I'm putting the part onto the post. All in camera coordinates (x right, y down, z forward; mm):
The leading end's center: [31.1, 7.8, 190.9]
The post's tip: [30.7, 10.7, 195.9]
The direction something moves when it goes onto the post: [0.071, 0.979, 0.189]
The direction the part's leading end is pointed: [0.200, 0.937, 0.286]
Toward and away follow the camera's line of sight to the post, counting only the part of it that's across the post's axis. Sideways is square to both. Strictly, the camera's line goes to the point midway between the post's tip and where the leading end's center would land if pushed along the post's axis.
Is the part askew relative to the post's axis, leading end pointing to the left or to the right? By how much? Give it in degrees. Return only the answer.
Right, 7°
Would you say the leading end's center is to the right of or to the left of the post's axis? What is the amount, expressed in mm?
Right, 1.3 mm
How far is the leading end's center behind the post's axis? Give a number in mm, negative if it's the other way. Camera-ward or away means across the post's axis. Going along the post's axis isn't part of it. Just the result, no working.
-4.3
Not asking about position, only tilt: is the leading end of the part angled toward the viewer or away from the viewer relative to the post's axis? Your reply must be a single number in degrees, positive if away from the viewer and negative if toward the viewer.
7
